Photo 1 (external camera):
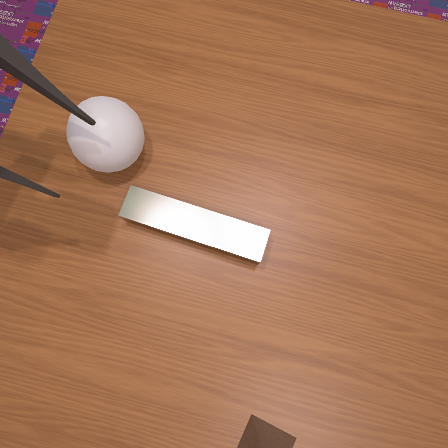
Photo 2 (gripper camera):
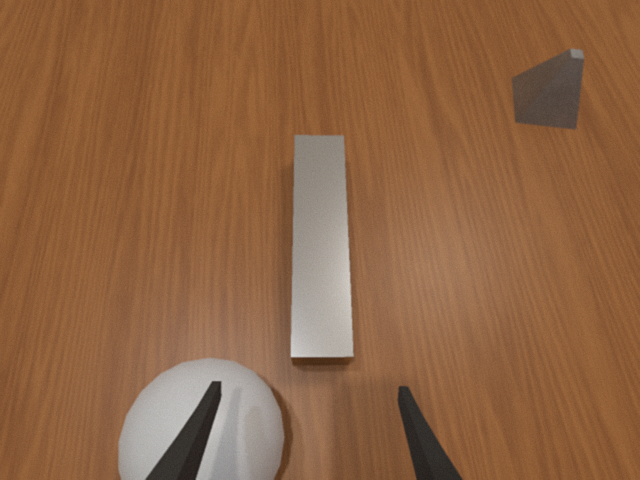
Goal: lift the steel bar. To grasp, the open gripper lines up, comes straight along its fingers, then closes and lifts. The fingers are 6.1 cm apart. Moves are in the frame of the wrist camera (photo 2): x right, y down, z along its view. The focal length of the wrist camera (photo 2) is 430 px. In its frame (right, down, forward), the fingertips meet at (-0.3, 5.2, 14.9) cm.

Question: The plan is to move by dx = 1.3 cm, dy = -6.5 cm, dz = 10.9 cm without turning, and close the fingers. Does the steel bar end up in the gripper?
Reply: Yes.
